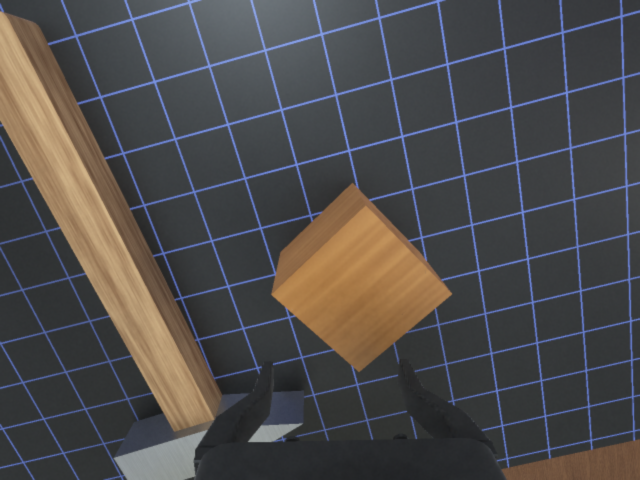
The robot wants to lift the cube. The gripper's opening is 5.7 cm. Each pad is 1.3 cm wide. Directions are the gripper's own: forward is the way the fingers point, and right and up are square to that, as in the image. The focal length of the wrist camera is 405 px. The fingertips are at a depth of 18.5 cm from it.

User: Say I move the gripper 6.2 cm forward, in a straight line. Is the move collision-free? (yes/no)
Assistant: no

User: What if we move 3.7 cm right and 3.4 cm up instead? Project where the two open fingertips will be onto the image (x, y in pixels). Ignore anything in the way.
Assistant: (356, 304) and (487, 303)
